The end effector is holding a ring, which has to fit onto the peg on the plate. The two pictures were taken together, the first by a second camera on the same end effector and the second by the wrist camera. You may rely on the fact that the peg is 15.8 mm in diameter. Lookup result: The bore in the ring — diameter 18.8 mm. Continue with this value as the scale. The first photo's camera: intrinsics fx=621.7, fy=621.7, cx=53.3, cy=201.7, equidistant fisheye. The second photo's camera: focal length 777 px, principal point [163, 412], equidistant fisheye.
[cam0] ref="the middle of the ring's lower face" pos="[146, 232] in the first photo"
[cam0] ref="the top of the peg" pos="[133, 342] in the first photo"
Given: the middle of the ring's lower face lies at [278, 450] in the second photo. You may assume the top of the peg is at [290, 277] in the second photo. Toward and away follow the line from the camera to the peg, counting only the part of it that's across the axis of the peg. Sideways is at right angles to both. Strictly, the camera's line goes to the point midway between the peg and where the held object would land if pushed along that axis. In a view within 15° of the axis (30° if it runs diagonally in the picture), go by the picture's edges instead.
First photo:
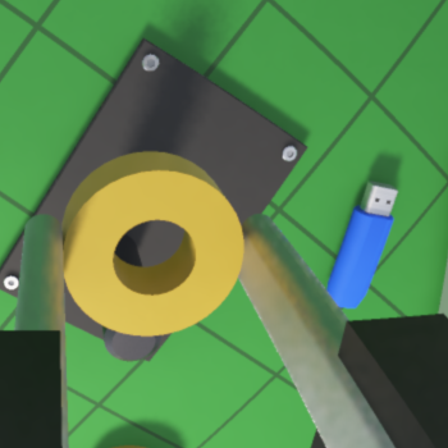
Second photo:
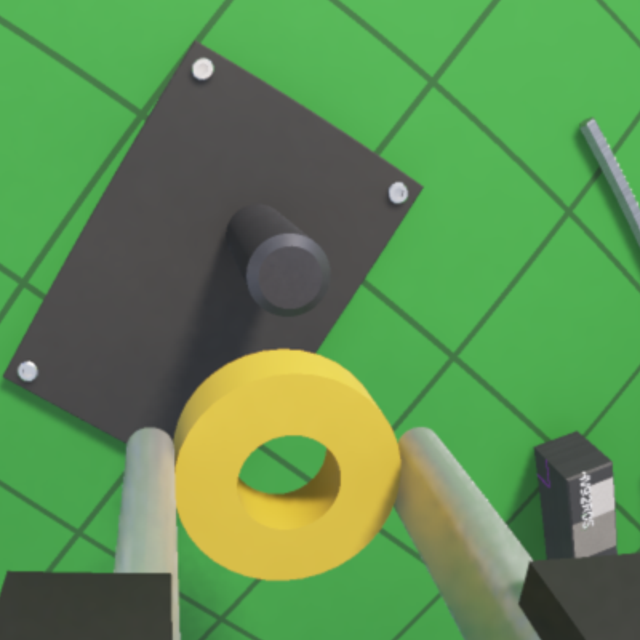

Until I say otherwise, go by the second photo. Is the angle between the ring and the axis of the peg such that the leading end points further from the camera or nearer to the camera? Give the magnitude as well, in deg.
0°
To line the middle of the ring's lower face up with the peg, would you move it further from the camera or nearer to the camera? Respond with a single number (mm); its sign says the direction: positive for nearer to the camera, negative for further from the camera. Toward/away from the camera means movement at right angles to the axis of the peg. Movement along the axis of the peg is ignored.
30
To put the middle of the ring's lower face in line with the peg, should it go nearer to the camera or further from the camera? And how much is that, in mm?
30 mm nearer
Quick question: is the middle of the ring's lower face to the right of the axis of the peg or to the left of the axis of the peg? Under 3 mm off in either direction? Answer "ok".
Left
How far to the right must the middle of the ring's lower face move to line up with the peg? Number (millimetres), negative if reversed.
16
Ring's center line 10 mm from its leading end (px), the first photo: [152, 250]
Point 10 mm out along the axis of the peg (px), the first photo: [138, 364]
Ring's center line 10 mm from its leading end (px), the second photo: [286, 473]
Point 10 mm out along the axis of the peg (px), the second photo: [299, 289]
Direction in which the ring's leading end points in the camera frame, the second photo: [0.00, -0.36, 0.93]
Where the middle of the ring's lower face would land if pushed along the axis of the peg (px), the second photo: [277, 446]
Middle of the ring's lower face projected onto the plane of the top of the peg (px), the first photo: [144, 228]
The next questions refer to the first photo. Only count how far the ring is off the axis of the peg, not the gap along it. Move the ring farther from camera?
Yes
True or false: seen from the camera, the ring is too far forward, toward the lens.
True
